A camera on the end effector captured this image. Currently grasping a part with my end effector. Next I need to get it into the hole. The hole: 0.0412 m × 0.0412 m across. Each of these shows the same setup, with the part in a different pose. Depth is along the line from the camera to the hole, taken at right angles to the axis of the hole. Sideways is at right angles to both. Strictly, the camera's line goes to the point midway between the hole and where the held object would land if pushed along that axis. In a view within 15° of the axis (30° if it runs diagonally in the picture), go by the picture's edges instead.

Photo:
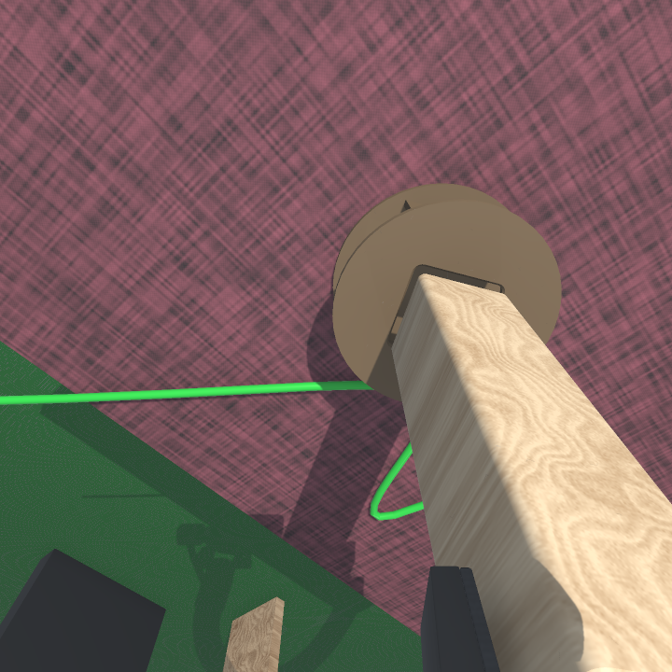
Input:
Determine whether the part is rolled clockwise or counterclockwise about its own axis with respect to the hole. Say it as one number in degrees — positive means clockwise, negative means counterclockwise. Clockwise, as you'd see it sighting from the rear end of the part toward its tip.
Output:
0.0

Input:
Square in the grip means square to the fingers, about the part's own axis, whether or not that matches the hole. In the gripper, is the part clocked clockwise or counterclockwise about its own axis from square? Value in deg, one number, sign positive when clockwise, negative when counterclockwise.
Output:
14.9

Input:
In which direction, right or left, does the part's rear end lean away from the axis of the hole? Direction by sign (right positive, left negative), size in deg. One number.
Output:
-0.2

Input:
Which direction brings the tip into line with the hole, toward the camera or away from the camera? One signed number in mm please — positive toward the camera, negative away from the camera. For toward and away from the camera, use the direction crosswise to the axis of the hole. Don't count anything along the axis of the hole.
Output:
0.1

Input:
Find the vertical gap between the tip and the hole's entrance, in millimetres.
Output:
5.8 mm

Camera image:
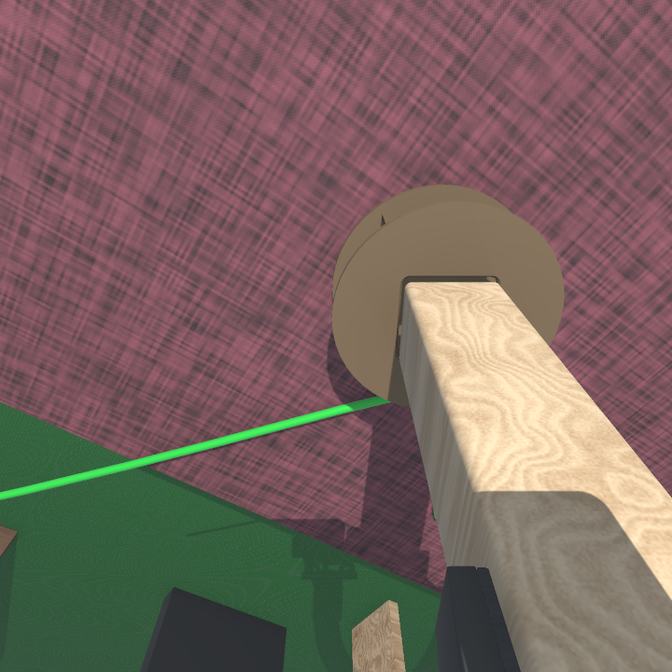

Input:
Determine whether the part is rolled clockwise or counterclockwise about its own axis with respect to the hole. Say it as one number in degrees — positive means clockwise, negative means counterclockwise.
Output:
0.0

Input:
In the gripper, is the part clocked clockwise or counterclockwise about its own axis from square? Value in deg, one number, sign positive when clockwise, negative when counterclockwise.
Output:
0.0

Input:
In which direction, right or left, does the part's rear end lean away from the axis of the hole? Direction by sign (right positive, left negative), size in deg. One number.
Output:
0.0

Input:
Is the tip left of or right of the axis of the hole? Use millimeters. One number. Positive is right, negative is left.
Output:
0.0

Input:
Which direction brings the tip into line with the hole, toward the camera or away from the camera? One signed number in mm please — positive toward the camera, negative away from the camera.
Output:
0.0

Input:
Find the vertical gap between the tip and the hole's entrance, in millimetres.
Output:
2.6 mm

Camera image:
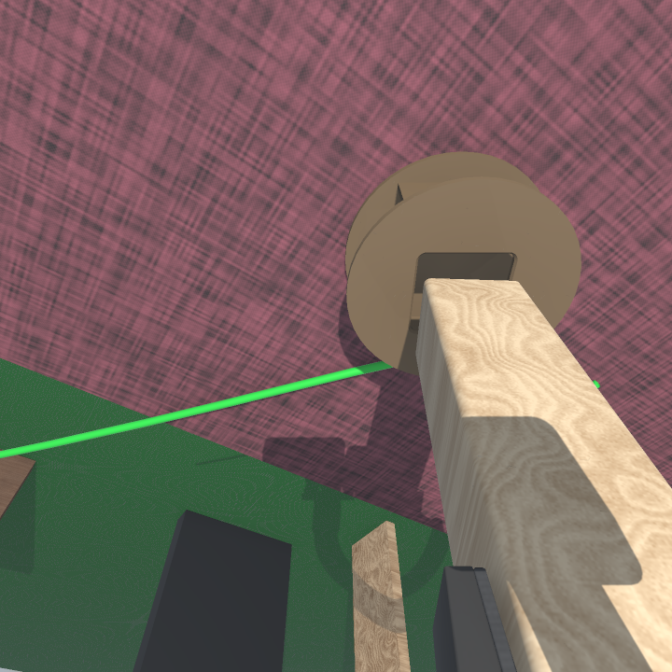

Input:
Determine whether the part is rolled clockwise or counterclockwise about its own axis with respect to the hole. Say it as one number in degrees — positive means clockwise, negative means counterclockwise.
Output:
0.4

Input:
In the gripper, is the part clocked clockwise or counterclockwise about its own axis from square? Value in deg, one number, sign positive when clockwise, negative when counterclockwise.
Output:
0.6

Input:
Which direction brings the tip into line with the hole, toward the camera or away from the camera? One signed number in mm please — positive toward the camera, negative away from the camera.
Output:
6.8

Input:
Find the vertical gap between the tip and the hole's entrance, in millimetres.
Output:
9.6 mm

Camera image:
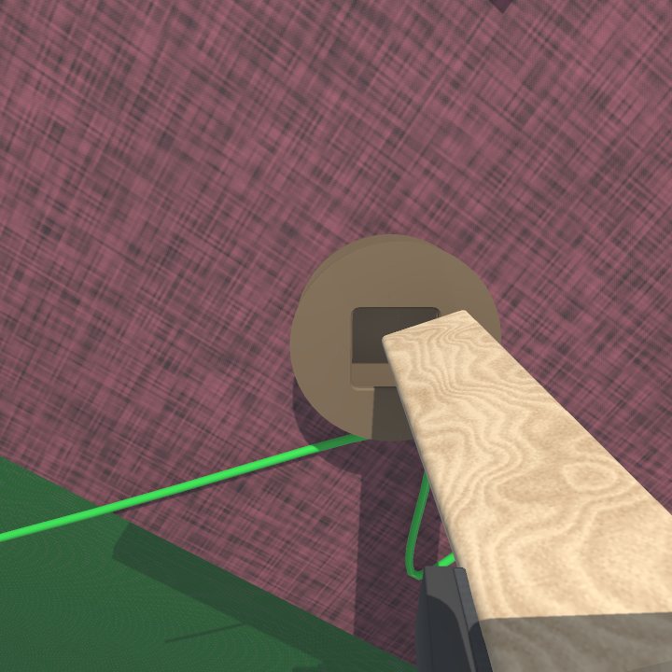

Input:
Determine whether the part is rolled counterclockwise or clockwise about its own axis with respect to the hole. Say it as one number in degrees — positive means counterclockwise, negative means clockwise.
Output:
19.0

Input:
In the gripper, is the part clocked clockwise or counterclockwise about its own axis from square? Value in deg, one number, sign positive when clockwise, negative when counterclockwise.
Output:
-19.0

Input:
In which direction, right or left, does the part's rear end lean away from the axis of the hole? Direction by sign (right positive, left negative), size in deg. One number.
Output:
0.4

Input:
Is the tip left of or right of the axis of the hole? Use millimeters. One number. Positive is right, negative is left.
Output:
14.6

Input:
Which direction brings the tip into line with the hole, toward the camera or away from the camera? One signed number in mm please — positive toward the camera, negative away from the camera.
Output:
8.0

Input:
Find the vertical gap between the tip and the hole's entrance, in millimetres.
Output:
12.9 mm
